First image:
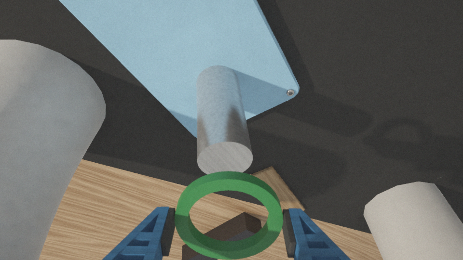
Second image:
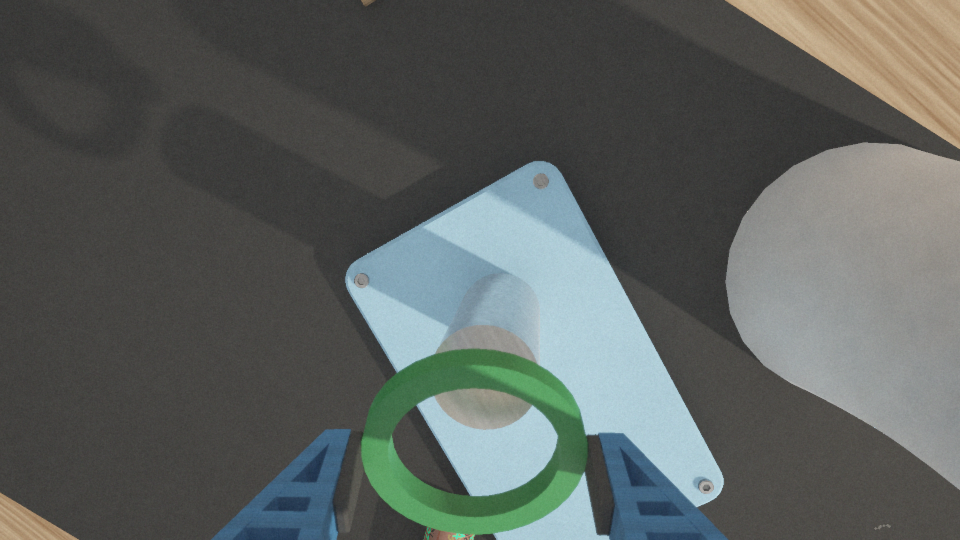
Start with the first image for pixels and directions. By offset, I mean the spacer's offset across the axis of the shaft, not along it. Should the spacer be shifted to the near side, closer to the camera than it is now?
No
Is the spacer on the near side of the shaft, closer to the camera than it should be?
Yes
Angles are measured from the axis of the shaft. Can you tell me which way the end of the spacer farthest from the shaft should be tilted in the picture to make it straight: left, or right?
Right
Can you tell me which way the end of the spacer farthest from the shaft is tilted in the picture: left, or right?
Left
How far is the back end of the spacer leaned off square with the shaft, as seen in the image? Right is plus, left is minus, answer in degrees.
-4°
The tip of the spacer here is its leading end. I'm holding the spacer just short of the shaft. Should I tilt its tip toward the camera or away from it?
Toward the camera.
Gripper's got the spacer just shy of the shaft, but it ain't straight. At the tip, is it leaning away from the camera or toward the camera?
Away
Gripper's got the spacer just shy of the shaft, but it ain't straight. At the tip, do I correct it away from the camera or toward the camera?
Toward
